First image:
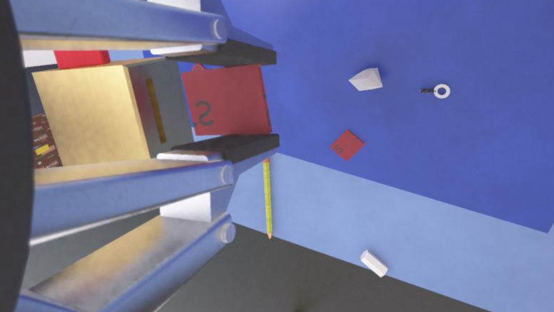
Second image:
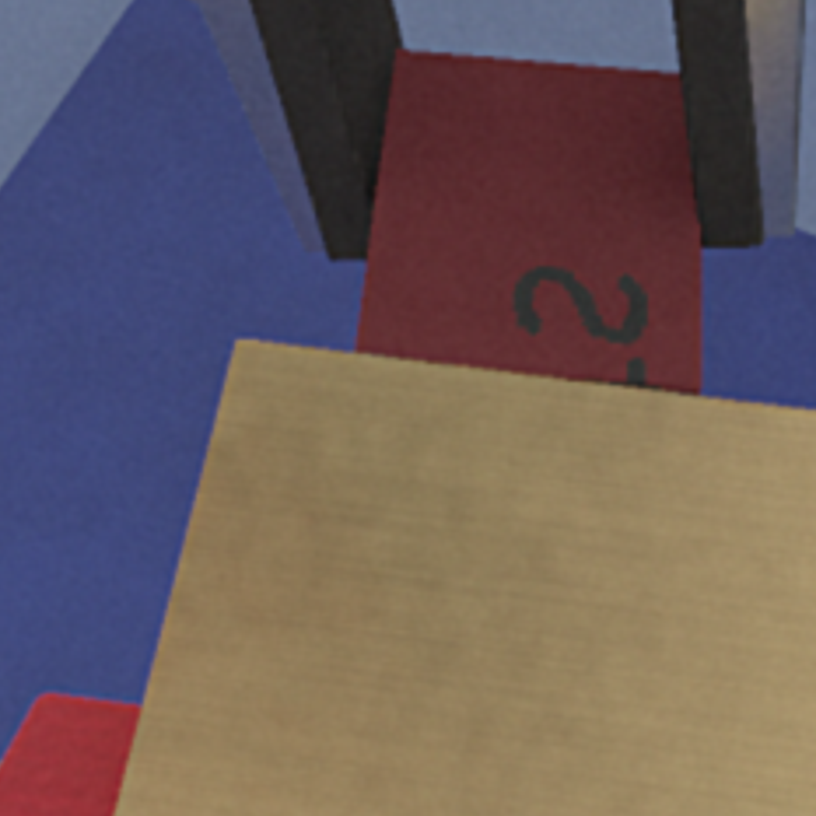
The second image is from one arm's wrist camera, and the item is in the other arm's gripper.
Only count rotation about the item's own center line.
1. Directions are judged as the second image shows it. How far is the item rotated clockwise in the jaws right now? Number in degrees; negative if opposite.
13
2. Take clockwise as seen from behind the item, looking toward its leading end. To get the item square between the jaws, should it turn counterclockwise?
No
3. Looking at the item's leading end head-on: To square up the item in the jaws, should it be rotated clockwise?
No
